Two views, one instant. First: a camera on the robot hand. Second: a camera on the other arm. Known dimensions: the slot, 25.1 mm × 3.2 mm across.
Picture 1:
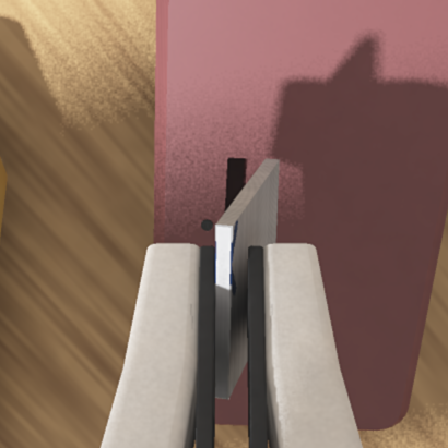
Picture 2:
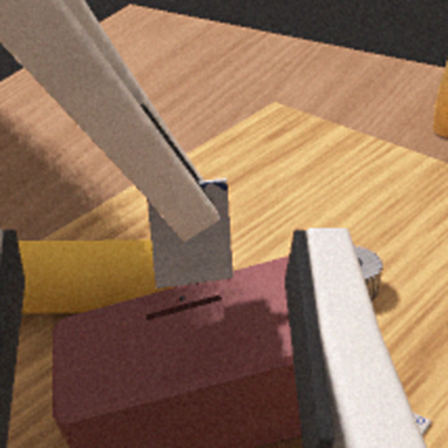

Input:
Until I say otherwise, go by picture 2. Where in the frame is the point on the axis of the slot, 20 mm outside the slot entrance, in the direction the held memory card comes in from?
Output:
(167, 260)
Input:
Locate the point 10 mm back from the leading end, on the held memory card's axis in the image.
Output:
(192, 252)
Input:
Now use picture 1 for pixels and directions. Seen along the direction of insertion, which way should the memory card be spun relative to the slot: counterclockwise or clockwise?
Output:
It should be spun clockwise.
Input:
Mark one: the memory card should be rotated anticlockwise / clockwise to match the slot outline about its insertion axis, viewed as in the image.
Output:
clockwise
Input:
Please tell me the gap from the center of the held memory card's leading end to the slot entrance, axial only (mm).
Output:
13 mm
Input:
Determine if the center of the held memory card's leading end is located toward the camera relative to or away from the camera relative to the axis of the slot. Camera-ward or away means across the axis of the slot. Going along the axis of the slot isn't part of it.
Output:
toward
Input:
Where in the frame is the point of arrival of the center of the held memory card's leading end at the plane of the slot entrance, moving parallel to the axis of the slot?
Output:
(267, 194)
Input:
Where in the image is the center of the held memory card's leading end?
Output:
(269, 234)
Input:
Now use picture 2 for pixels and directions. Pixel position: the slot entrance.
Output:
(183, 307)
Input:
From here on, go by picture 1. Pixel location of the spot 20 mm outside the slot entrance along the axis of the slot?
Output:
(233, 292)
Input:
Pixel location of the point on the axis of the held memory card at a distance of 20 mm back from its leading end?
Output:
(242, 281)
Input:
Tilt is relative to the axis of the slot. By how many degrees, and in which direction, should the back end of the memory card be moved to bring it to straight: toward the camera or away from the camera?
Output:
12°, away from the camera
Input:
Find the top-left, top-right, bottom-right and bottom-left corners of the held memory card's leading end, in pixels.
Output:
(265, 158), (279, 159), (273, 307), (260, 306)
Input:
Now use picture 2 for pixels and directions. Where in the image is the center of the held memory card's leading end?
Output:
(194, 282)
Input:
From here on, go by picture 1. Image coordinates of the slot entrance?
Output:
(233, 225)
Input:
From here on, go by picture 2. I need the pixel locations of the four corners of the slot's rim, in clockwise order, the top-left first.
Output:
(146, 314), (220, 294), (221, 300), (147, 320)
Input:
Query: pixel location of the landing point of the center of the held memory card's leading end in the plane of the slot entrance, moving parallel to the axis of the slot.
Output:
(204, 312)
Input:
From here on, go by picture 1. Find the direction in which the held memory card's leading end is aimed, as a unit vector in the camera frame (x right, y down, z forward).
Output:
[0.22, -0.40, 0.89]
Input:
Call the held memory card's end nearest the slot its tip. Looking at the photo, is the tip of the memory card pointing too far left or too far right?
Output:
It's pointing too far right.
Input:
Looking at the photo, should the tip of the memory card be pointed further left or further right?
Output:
It should be pointed further left.
